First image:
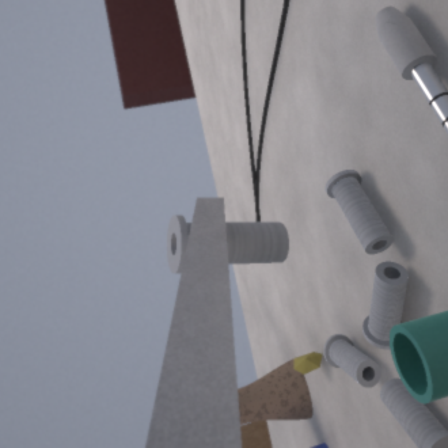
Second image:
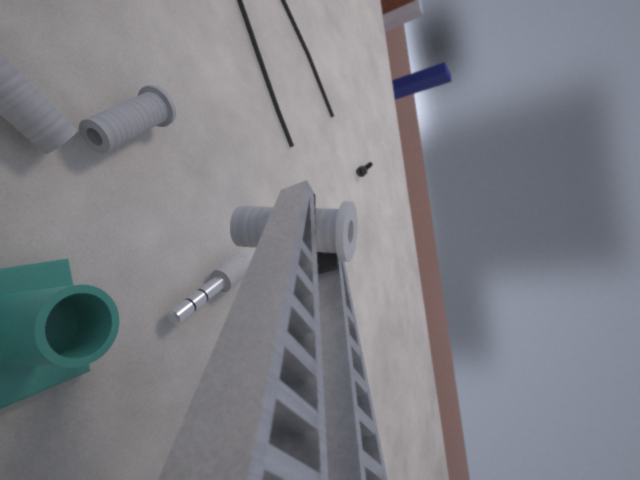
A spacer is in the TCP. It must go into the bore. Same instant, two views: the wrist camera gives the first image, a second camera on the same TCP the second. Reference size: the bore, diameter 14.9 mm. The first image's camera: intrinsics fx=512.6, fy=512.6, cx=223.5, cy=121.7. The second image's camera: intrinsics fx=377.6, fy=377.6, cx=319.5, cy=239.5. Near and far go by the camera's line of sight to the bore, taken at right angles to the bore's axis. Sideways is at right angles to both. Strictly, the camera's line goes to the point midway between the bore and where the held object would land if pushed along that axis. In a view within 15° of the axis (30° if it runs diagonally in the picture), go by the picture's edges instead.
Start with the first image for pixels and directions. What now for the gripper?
Swing the spacer's tail end 9° down in the image and 12° away from the camera, pivoting on its tip. Move the spacer 38.5 mm down in the image and 14.3 mm toward the camera. Then push it straight in.
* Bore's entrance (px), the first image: [409, 363]
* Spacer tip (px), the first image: [280, 242]
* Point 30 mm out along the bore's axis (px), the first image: [299, 396]
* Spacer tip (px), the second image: [240, 226]
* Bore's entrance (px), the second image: [80, 325]
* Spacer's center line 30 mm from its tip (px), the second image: [340, 231]
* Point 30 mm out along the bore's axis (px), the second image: [167, 322]
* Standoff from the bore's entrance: 20.3 mm
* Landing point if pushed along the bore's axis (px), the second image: [191, 235]
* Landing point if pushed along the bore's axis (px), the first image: [342, 227]
